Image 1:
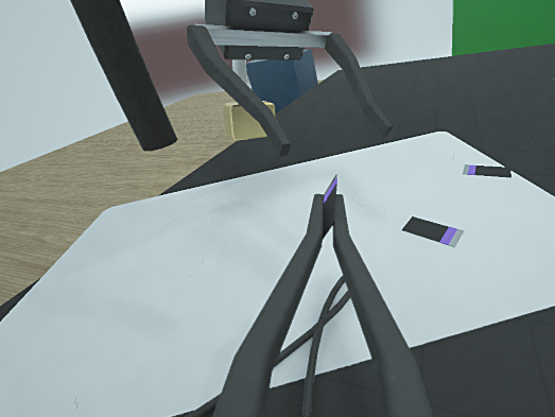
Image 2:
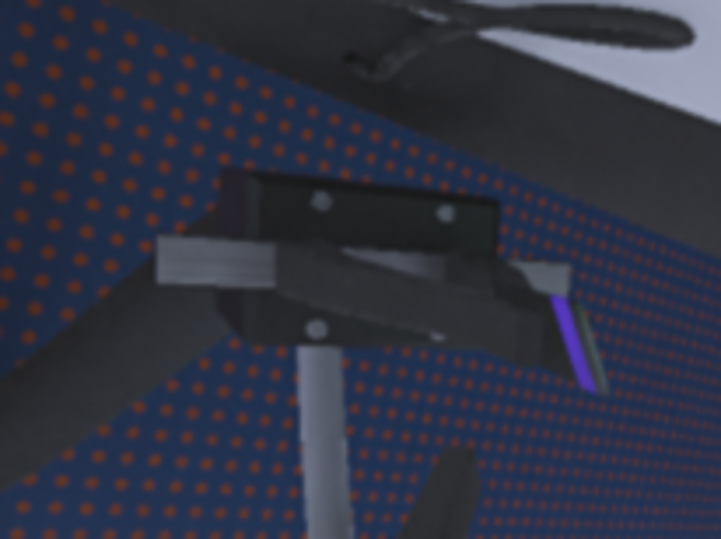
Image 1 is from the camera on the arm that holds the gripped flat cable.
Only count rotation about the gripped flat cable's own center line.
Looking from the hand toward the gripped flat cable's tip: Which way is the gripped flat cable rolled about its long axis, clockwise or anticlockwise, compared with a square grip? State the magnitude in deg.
Clockwise, 25°
